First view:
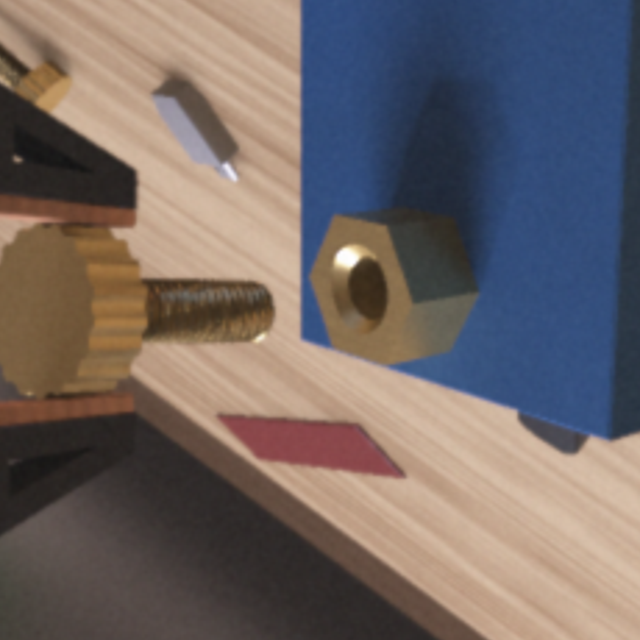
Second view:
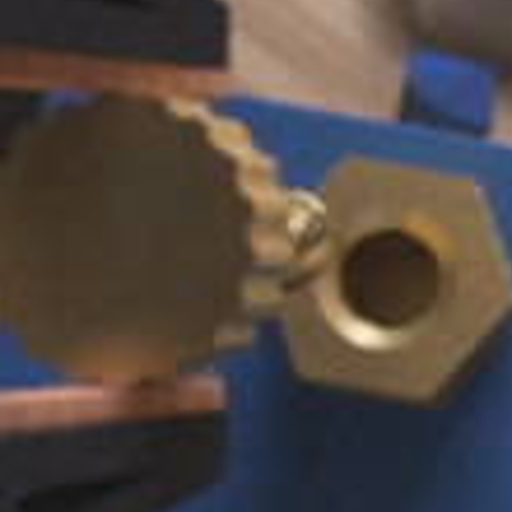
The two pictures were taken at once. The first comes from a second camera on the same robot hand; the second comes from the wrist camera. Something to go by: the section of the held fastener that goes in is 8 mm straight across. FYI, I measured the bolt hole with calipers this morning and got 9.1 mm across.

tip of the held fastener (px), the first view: (254, 311)
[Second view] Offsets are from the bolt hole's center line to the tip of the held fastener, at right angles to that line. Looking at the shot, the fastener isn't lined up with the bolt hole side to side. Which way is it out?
Left
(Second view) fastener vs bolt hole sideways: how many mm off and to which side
5.1 mm, left
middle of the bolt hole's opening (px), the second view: (386, 276)
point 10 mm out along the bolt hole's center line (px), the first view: (301, 299)
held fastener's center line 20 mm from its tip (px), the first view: (128, 310)
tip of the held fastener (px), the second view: (286, 240)
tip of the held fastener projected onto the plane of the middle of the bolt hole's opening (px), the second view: (327, 275)
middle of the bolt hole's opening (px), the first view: (359, 289)
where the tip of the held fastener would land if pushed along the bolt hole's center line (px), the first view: (382, 289)
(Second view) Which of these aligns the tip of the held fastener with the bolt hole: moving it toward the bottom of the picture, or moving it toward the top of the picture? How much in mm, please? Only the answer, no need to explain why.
0.1 mm down
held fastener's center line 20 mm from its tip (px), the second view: (187, 239)
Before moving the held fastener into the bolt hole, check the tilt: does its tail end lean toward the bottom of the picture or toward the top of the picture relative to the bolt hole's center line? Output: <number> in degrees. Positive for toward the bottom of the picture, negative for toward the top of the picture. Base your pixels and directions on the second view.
8
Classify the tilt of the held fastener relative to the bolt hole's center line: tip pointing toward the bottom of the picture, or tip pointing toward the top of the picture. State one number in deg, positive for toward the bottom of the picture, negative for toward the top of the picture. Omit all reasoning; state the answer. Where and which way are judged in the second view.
-8
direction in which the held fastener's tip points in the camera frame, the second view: [0.12, 0.02, 0.99]
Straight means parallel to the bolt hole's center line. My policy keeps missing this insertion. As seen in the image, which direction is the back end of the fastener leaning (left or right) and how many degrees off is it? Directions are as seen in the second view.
Left, 10 degrees
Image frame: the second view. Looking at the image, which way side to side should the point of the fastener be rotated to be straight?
Left
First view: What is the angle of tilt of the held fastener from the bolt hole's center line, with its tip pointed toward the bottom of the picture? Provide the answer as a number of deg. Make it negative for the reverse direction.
7
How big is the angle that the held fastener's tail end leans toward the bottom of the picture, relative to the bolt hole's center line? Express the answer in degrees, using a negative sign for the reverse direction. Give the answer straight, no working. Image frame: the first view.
-7
